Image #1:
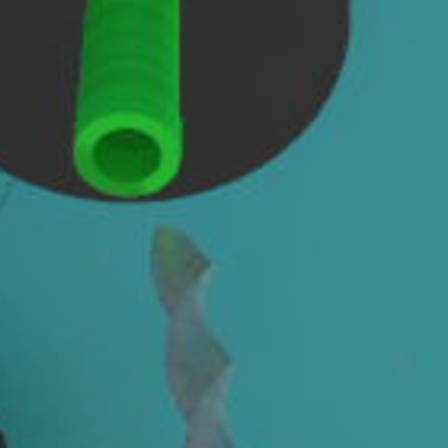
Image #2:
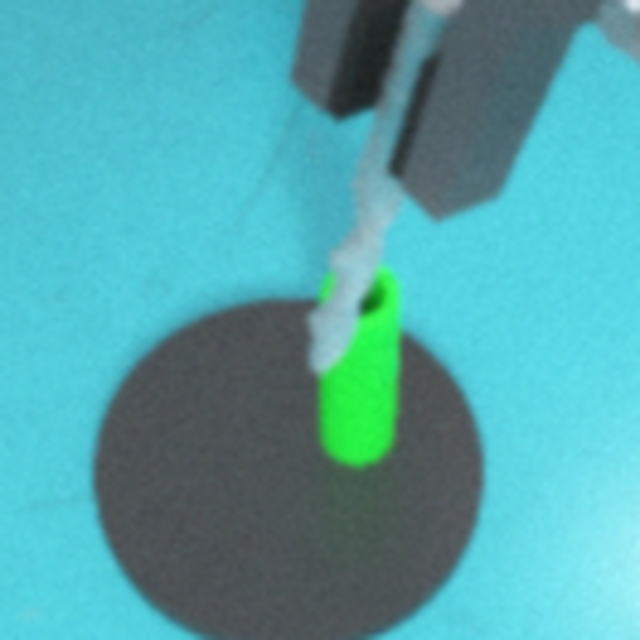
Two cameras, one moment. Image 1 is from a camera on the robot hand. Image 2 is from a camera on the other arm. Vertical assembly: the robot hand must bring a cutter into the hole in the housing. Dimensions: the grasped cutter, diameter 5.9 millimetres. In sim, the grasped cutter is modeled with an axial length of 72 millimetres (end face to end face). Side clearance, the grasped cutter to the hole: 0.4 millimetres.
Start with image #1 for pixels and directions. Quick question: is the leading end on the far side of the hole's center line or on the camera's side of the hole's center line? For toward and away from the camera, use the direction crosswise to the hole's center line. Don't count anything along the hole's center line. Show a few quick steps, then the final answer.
Image #1: leading end at (177, 244), hole at (126, 156)
Image #2: leading end at (321, 353), hole at (360, 293)
Let g be the gap along the axis, d the offset away from image #1's camera, and s the offset to the right in image #1
s ≈ 5.0 mm
In image #1 it looks 8.5 mm out along the axis: 0.62 g + 0.78 d - 0.02 s = 8.5
In image #2 it looks -7.5 mm out along the axis: 0.51 g - 0.52 d - 0.69 s = -7.5
Solving: g = 1.8 mm, d = 9.6 mm
=> far side
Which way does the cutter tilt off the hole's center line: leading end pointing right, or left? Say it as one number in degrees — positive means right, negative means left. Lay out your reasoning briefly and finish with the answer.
Leading end at (177, 244)
20 mm back along its center line: (200, 371)
If it were straight, that would be at (178, 395)
The difference has a component of 21.3 px right
At about 11.4 px/mm, that's 21.3 / 11.4 = 1.9 mm
Its back end leans asin(1.9 / 20) = 5° that way, so its leading end points left
=> -5
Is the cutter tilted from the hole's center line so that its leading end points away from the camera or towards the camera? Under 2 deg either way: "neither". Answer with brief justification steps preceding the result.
If it were straight, the cutter would be seen about 42° from end-on
It's seen about 34° from end-on
Its back end leans 42 - 34 = 8° towards the camera, so its leading end points away from the camera
=> away
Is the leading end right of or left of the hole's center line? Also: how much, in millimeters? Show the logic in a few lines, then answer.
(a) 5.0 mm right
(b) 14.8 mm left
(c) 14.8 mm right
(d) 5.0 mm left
Leading end at (177, 244), hole at (126, 156)
Gap along the axis ≈ 1.8 mm
Pushed straight in, it lands at (177, 232)
Its miss has a component of 51.8 px right
Scale that way ≈ 10.28 px/mm
Offset = 51.8 / 10.28 = 5.0 mm
=> a
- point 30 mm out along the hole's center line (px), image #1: (117, 391)
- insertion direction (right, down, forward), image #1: [-0.06, -0.66, 0.75]
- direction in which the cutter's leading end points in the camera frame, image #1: [-0.16, -0.54, 0.82]
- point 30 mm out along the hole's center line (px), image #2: (364, 159)
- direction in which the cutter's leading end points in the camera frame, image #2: [-0.16, 0.43, 0.89]
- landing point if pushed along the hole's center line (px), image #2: (321, 360)
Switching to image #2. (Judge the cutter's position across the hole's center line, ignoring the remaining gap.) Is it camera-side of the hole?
Yes.
